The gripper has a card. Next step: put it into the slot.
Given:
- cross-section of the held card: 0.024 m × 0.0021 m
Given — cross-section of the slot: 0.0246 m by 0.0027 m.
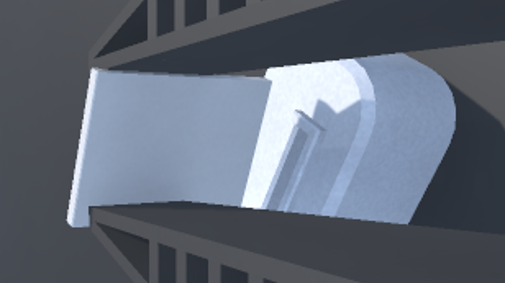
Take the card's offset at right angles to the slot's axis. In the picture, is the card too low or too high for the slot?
It's too high in the picture.
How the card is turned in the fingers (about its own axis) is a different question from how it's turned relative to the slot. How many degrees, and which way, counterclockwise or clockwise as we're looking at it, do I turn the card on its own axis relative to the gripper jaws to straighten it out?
21 degrees counterclockwise
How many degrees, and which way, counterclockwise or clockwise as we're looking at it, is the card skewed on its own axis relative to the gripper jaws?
21 degrees clockwise
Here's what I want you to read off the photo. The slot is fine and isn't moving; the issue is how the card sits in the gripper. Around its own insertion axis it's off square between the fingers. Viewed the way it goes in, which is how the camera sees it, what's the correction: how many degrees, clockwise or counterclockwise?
21 degrees counterclockwise
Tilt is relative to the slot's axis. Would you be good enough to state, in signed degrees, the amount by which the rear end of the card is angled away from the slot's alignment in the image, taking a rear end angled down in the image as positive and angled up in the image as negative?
+3°
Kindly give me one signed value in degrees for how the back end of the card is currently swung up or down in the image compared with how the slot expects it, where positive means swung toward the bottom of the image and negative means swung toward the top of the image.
+3°
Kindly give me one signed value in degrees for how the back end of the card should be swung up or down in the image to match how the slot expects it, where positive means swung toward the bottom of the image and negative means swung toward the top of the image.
-3°
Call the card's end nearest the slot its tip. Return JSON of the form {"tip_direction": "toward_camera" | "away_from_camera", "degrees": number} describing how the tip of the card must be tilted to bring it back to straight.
{"tip_direction": "toward_camera", "degrees": 4}
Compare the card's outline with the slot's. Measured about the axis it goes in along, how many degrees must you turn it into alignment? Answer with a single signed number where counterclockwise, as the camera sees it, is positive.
-9 degrees
